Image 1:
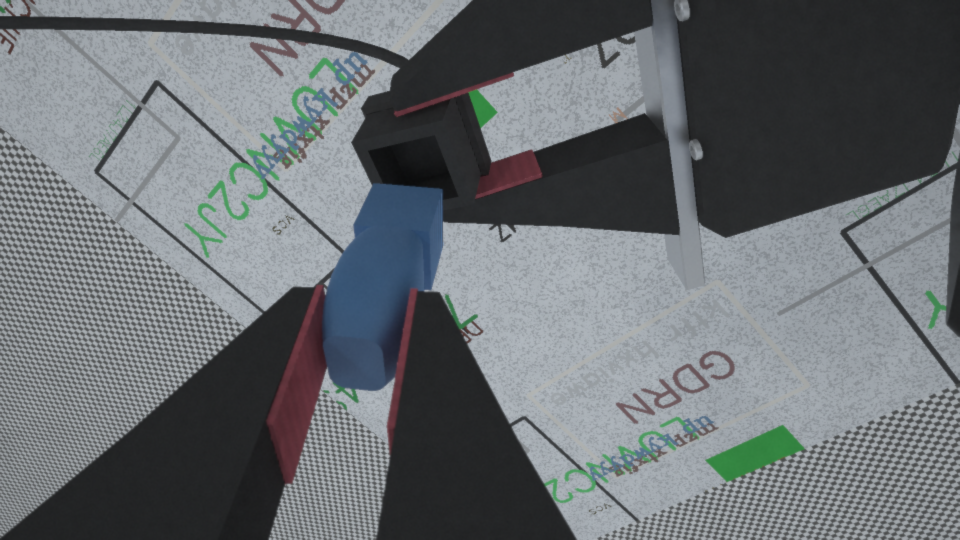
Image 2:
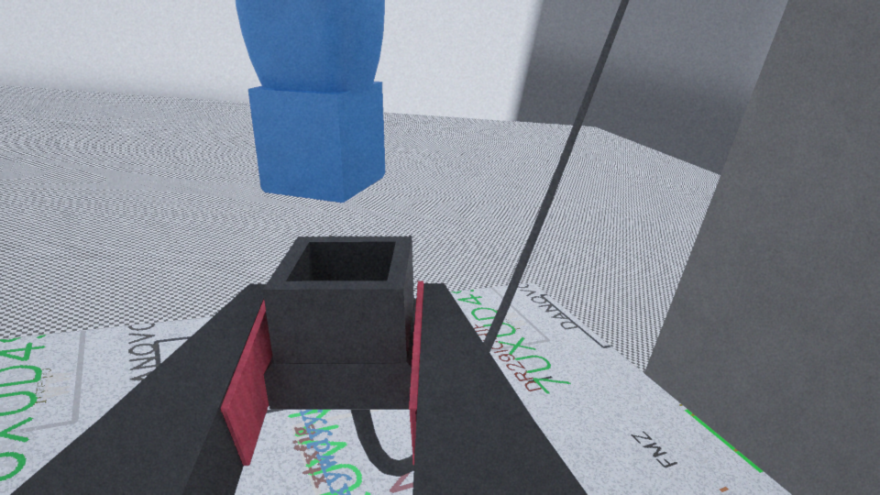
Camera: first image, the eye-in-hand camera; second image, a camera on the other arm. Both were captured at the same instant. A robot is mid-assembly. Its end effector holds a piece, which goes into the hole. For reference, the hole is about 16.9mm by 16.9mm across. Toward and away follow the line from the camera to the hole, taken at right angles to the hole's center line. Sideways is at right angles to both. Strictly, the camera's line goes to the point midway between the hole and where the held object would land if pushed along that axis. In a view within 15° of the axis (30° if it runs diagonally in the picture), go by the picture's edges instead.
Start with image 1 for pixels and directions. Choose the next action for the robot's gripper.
Turn the piece 19 degrees counterclockwise, as seen from its rear end. Move the piece 2.3 mm left. Then guide it straight in.
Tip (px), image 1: (410, 213)
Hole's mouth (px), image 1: (414, 174)
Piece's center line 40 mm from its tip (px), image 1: (362, 345)
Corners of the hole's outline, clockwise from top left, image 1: (367, 150), (434, 135), (458, 196), (395, 209)
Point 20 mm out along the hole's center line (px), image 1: (394, 223)
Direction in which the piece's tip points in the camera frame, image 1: [0.11, -0.63, 0.77]
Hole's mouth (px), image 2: (345, 259)
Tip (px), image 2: (326, 184)
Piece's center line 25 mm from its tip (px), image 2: (313, 23)
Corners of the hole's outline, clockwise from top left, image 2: (309, 242), (396, 241), (387, 280), (285, 281)
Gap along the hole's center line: 14.5 mm
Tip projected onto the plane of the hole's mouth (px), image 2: (333, 263)
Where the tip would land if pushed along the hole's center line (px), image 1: (422, 178)

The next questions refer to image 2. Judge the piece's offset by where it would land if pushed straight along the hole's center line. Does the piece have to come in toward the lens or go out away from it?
out

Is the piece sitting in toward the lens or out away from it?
in
